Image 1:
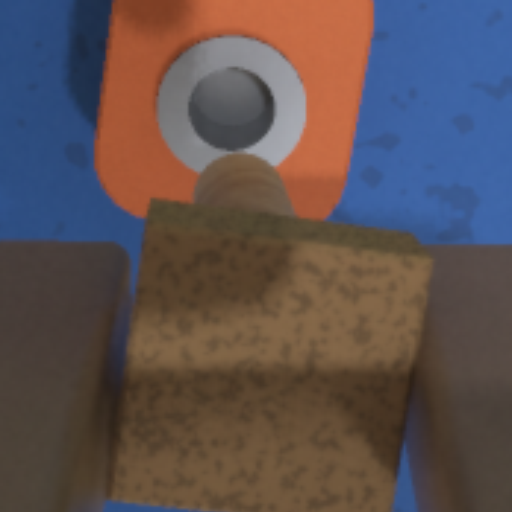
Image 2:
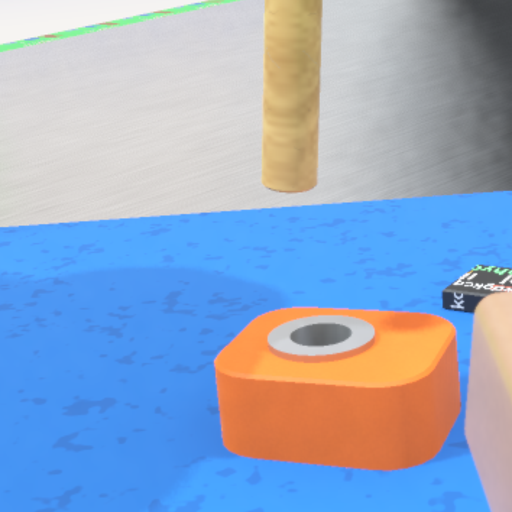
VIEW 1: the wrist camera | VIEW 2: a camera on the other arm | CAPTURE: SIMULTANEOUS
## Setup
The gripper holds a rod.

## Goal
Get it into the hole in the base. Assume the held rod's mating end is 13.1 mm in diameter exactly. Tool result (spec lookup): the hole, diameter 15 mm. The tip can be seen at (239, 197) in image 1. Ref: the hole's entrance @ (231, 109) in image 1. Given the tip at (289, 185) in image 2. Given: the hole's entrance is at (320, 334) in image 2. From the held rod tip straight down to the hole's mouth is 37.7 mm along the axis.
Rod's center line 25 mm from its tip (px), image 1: (245, 236)
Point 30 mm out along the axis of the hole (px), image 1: (231, 155)
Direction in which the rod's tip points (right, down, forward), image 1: [-0.06, -0.09, 0.99]
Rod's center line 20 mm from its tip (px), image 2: (291, 102)
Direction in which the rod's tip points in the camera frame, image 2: [-0.01, 0.97, 0.25]
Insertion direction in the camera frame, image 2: [0.10, 0.98, 0.19]
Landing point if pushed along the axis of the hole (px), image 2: (303, 336)
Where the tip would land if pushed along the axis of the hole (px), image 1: (238, 131)
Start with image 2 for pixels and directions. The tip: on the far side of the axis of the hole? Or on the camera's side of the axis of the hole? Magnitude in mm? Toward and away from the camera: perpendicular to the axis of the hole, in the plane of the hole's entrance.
0.3 mm to the camera's side
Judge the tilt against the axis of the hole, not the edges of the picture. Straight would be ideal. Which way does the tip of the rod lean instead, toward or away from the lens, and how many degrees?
Away from the lens, 3°
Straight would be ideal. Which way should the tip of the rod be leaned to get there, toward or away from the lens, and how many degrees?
Toward the lens, 3°
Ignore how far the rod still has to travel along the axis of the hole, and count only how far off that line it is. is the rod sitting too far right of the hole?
no
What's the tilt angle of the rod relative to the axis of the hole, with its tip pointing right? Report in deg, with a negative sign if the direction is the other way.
-6
